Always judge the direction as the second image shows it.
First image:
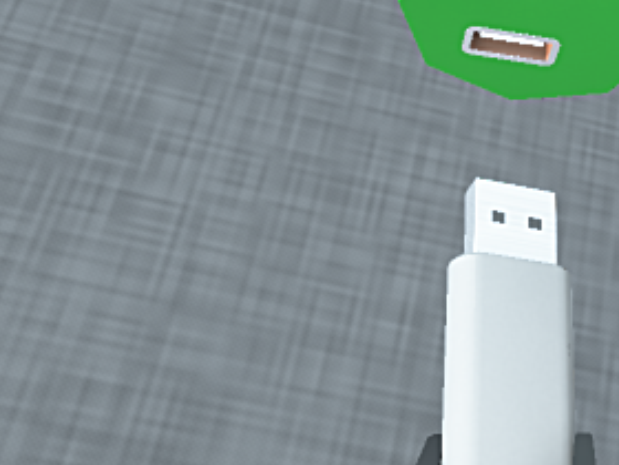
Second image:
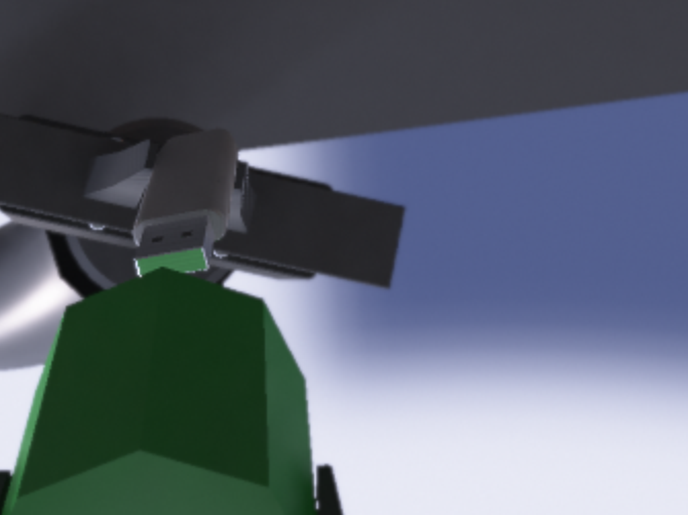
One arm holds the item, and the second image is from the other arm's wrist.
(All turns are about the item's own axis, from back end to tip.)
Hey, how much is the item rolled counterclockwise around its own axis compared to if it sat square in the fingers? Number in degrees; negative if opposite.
27
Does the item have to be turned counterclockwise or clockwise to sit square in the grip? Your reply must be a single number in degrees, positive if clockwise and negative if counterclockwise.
27
